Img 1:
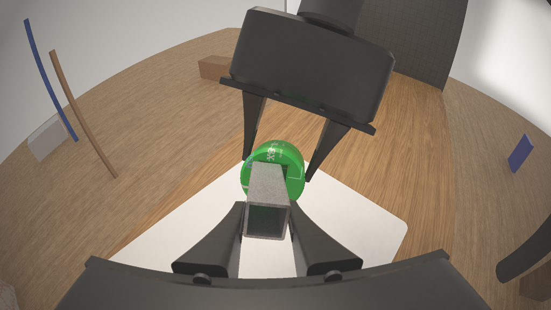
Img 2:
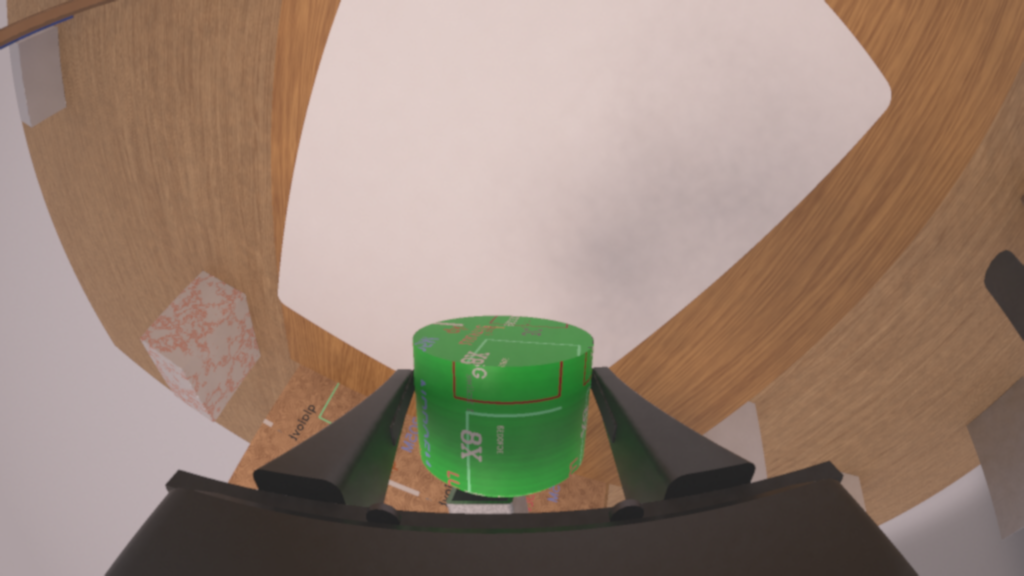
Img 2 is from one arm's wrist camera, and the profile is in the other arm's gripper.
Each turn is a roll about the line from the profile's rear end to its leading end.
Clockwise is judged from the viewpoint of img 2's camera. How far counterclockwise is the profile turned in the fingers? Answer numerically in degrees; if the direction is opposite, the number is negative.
8.1
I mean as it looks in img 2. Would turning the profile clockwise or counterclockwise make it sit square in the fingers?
clockwise
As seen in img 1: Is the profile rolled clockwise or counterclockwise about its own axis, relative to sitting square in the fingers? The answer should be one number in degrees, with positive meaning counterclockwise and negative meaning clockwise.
-8.1
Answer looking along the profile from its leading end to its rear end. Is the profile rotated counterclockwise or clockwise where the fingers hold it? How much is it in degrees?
counterclockwise, 8.1 degrees
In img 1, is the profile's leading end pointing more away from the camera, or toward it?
away
